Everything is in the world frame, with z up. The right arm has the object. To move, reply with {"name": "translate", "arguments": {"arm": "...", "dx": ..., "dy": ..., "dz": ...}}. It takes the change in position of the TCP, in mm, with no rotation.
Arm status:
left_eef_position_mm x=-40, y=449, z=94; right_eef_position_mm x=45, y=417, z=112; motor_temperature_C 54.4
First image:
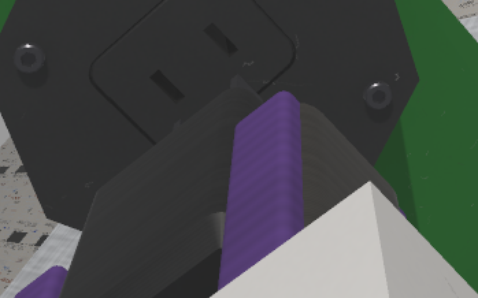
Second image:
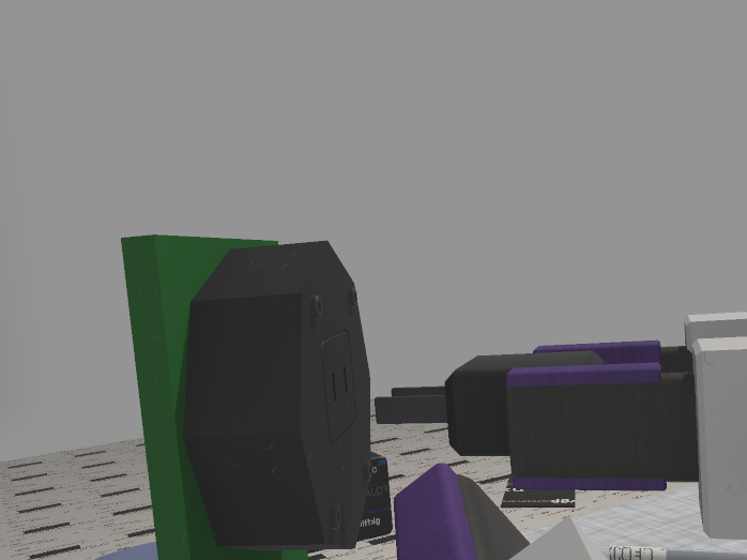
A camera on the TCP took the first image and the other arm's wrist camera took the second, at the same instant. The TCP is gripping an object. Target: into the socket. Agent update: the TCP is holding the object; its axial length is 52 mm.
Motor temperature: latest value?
54.4 C
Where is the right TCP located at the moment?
x=45, y=417, z=112
